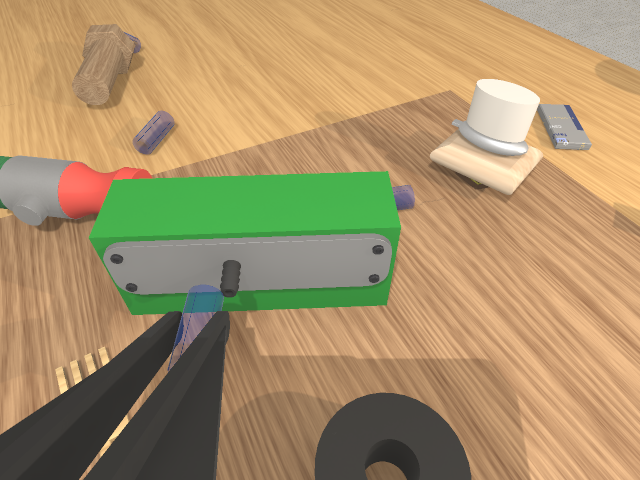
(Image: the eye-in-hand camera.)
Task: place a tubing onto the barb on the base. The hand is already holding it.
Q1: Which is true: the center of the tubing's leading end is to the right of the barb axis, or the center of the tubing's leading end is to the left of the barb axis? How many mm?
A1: Left, 7.6 mm
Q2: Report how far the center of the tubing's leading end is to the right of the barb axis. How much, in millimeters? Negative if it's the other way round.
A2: -7.6
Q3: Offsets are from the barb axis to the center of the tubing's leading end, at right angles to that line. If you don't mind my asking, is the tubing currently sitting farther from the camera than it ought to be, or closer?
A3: farther
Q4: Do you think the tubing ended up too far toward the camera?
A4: No
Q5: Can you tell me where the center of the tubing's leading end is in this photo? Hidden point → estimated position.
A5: [206, 295]
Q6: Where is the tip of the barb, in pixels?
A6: [228, 293]
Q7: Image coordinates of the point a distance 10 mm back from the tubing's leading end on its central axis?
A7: [200, 318]
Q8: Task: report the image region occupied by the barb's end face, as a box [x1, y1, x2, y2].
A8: [221, 288, 236, 297]
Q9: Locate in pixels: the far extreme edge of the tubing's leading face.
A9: [205, 305]
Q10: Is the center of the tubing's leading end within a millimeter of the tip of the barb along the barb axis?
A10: Yes
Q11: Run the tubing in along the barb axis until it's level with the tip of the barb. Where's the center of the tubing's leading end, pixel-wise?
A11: [206, 294]
